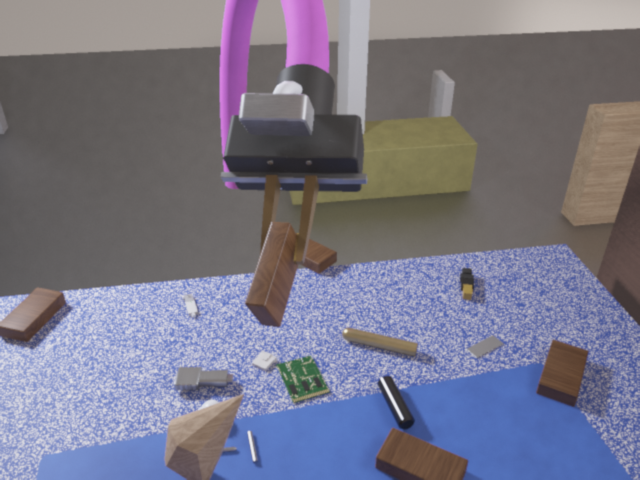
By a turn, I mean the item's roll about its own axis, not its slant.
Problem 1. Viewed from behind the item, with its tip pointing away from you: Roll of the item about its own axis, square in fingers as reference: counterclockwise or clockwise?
Clockwise
